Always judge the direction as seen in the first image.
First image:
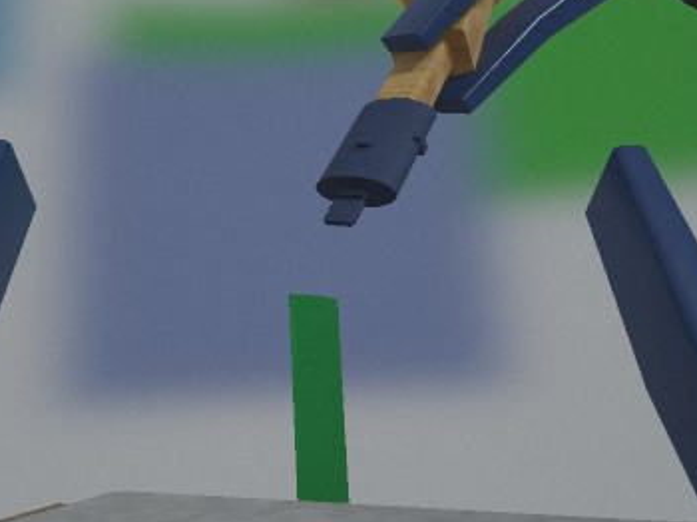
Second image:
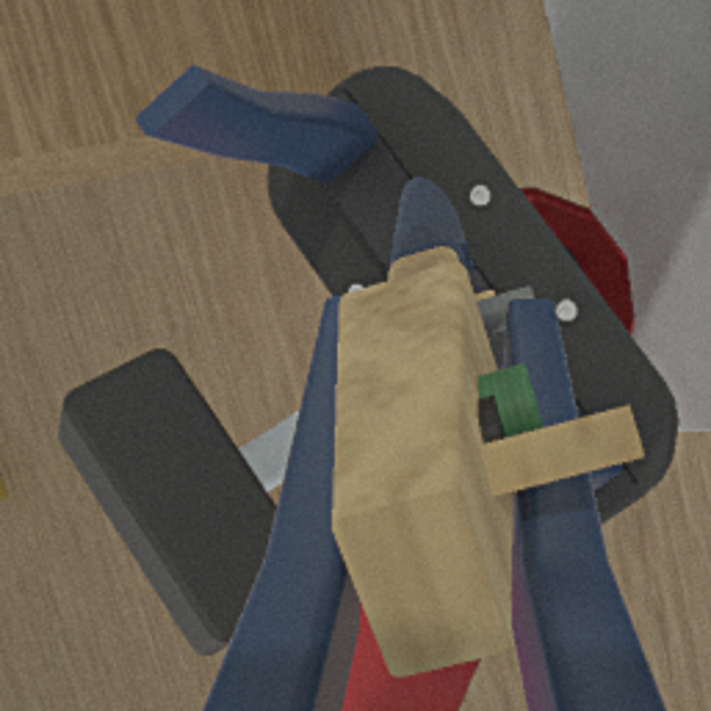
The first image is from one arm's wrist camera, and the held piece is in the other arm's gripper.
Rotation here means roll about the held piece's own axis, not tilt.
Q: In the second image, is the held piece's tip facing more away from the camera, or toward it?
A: Away
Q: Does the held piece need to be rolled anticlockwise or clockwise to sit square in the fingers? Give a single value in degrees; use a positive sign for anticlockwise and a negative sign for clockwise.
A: 18
